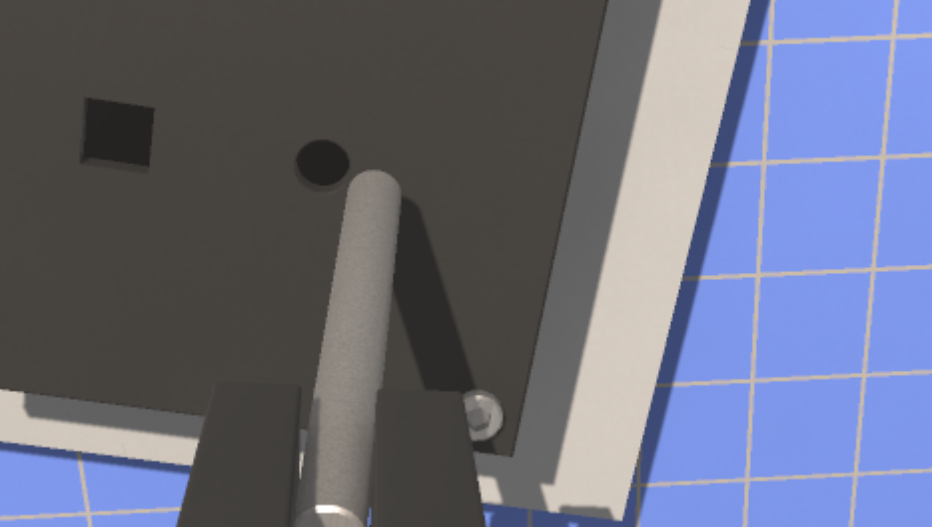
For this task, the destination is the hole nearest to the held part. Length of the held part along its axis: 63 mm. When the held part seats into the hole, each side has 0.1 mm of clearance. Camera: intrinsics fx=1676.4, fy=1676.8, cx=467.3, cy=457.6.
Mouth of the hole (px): (322, 167)
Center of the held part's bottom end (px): (374, 193)
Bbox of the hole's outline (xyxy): [295, 141, 349, 193]
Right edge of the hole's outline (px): (349, 168)
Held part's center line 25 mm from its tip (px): (360, 303)
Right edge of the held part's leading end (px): (401, 195)
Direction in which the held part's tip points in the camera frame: [0.01, -0.55, 0.84]
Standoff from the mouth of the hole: 8.0 mm
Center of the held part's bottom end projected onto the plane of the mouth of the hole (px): (374, 170)
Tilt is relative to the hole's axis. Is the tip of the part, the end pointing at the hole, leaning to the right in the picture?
Yes
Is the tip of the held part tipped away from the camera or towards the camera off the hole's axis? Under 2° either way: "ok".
Towards
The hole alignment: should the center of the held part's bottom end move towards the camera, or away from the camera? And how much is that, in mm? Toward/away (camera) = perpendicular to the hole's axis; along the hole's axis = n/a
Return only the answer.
0.1 mm towards
